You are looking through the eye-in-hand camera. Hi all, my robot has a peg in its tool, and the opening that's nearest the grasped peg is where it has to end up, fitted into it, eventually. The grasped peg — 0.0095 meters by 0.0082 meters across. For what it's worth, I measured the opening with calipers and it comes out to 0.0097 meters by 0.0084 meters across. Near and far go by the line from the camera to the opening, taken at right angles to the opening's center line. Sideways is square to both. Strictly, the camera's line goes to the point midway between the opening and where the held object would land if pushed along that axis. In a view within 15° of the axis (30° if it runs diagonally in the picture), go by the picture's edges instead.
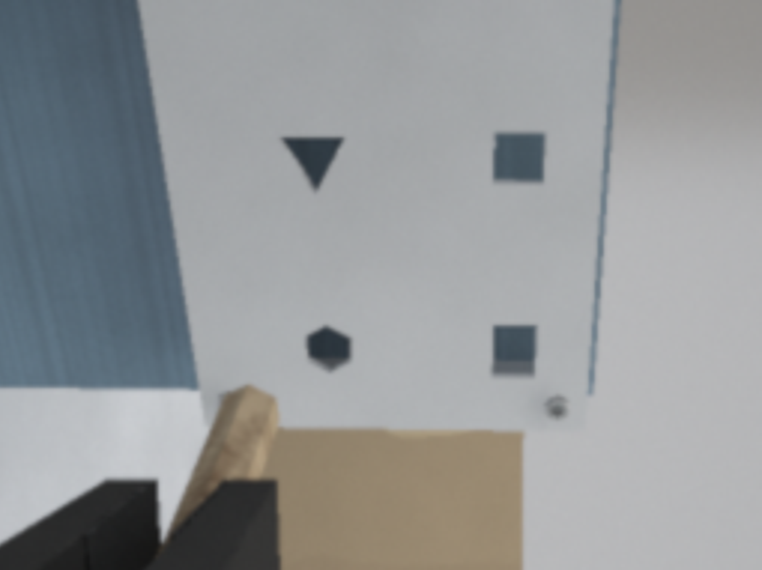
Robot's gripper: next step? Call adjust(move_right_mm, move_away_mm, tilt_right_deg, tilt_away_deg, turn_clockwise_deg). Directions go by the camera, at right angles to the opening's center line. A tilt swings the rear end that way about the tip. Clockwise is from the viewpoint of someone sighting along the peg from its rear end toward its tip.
adjust(8.8, 1.3, 0, -10, 0)
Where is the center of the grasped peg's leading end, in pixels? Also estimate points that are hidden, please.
[252, 406]
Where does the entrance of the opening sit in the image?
[328, 349]
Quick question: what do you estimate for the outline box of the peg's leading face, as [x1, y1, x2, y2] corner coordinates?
[225, 384, 279, 427]
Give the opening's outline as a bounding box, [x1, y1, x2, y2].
[304, 326, 351, 371]
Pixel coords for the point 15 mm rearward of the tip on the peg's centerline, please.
[228, 470]
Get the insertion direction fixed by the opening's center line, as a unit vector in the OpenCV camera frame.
[0.03, -0.54, 0.84]
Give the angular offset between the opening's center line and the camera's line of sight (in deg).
29°
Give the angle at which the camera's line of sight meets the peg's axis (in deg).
43°
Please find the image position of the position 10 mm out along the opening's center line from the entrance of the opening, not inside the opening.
[320, 375]
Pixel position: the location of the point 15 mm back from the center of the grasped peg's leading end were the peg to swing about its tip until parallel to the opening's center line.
[232, 458]
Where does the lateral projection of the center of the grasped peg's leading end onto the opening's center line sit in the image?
[303, 430]
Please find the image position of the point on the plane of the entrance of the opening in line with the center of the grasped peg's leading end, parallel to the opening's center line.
[283, 327]
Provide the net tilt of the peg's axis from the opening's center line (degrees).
10°
